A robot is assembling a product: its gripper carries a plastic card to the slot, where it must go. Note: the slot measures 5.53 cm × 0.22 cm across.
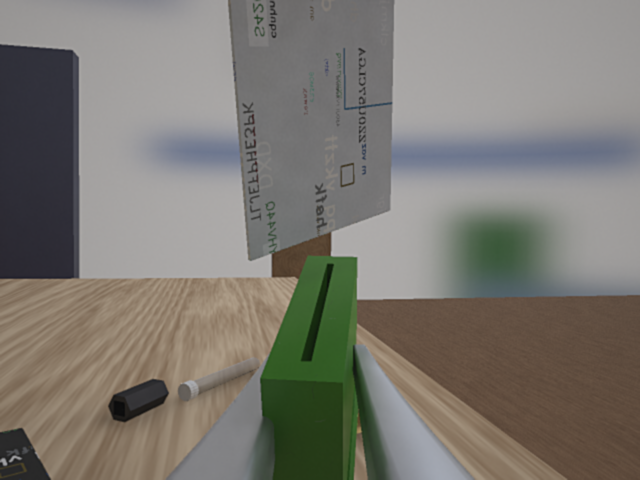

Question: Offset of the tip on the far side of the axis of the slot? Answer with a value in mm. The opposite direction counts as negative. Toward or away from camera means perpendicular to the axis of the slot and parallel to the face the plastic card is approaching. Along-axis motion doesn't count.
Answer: 15.2
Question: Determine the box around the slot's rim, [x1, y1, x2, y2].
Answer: [300, 263, 334, 361]
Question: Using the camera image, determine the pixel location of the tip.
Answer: (328, 232)
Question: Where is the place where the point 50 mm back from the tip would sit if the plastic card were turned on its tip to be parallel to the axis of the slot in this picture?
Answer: (326, 31)
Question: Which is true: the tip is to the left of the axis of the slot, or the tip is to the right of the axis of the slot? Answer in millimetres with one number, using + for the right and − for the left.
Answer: 2.2
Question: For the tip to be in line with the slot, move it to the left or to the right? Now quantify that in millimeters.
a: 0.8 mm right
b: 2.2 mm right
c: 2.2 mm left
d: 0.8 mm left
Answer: c
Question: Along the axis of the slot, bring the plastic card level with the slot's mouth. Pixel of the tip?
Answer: (329, 279)
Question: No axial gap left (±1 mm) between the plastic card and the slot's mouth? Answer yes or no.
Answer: No
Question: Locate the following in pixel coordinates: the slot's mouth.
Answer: (320, 302)
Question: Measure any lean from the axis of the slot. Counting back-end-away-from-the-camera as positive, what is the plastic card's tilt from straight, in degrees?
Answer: -2 degrees
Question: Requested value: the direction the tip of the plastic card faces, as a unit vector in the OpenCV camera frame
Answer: [0.03, 0.94, 0.33]
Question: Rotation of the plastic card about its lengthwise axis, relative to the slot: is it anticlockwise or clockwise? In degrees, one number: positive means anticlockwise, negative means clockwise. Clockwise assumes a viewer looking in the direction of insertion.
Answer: -38
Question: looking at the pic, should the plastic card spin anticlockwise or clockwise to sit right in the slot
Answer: anticlockwise
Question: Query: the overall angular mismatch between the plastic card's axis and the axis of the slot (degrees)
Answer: 2°
